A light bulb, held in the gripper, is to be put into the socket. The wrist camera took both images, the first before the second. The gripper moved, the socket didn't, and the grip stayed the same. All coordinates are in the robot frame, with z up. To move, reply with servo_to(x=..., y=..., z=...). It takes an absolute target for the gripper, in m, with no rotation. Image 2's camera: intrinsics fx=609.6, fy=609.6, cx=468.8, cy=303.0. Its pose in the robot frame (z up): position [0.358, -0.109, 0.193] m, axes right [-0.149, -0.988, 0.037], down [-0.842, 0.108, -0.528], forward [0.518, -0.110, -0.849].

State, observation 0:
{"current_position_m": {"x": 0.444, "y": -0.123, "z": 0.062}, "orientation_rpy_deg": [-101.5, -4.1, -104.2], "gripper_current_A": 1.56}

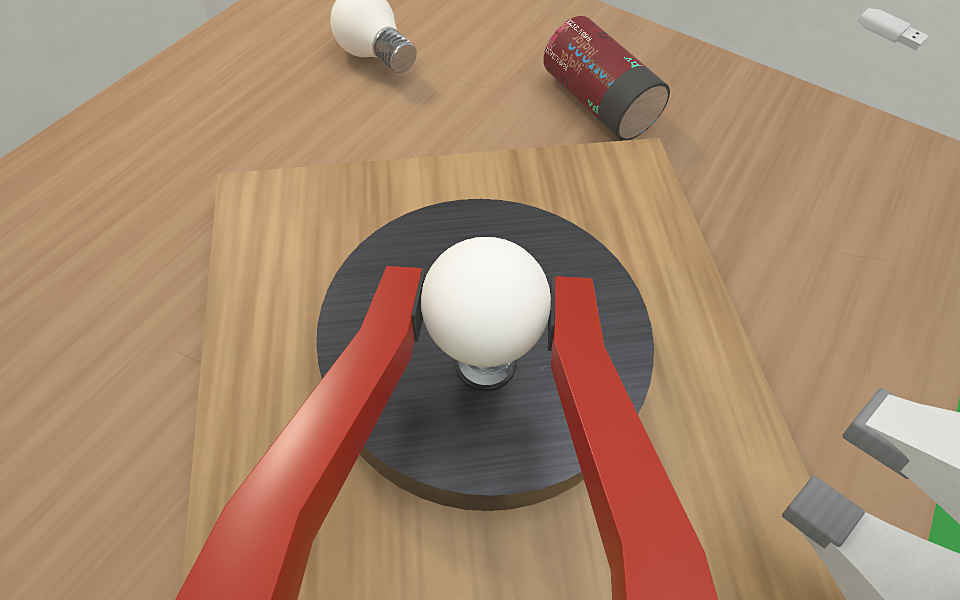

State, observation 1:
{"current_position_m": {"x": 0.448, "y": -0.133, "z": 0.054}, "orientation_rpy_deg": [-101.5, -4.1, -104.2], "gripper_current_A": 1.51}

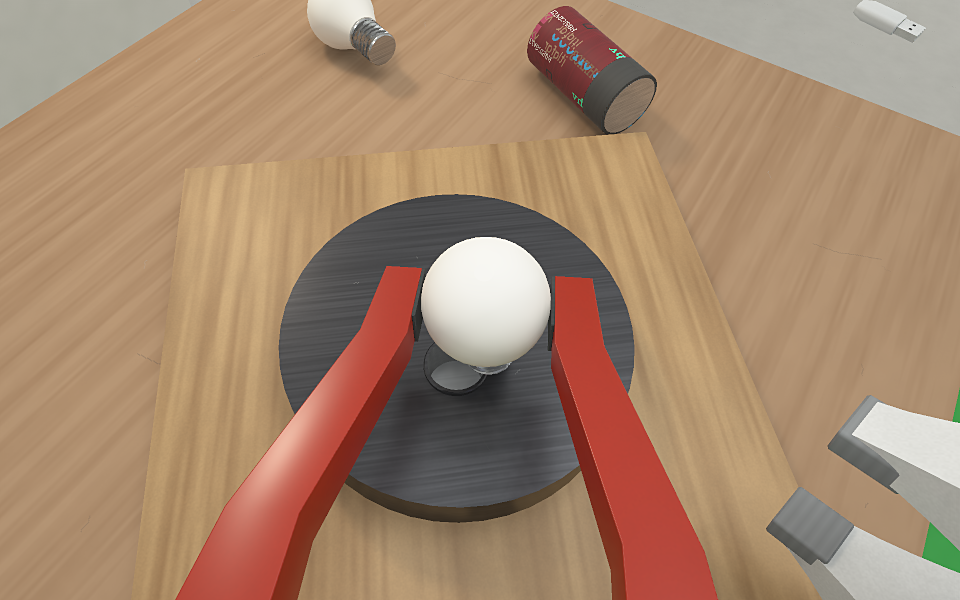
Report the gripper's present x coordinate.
0.448
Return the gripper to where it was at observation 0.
servo_to(x=0.444, y=-0.123, z=0.062)
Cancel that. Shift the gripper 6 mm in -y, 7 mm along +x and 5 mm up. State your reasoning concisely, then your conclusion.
Now at {"x": 0.448, "y": -0.133, "z": 0.054}
Move by {"x": 0.007, "y": -0.006, "z": 0.005}
x: 0.448 + 0.007 = 0.455
y: -0.133 - 0.006 = -0.139
z: 0.054 + 0.005 = 0.059
Answer: servo_to(x=0.455, y=-0.139, z=0.059)
